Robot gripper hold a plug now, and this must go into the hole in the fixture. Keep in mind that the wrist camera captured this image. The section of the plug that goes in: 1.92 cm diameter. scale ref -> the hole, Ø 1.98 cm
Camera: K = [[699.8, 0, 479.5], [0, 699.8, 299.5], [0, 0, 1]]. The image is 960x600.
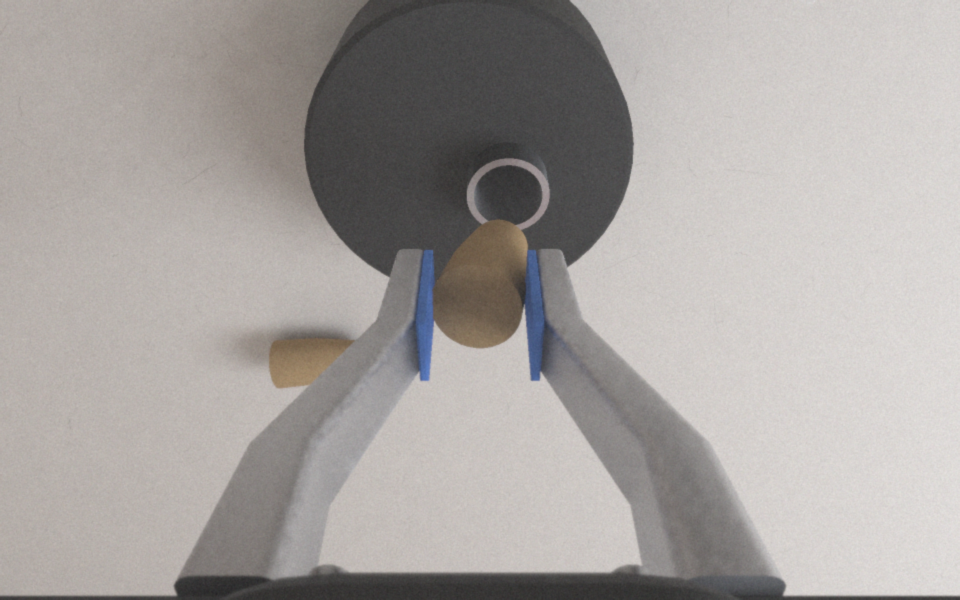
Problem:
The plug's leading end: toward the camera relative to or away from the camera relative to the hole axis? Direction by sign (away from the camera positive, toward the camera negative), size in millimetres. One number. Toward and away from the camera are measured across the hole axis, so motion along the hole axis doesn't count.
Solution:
+0.5
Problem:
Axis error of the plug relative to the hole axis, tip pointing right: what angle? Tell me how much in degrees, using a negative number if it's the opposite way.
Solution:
+9
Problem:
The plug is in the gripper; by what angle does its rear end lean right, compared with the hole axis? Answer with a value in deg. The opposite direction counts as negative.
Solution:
-9
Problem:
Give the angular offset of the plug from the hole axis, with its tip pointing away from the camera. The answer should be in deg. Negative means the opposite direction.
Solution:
+10
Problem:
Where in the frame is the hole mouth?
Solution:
(508, 196)
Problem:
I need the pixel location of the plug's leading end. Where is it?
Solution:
(499, 246)
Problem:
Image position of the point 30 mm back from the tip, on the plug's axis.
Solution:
(479, 298)
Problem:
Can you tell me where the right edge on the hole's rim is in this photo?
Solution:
(542, 194)
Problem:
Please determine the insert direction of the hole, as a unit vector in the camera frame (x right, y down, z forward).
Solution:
[0.00, -0.60, 0.80]
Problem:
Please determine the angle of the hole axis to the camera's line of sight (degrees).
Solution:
29 degrees
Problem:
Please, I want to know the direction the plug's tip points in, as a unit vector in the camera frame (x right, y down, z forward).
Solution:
[0.17, -0.45, 0.88]
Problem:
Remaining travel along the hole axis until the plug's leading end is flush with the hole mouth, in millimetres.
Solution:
25.4 mm
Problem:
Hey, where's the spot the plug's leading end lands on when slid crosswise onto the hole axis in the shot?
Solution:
(511, 244)
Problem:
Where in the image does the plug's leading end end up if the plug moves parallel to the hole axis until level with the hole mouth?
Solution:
(497, 198)
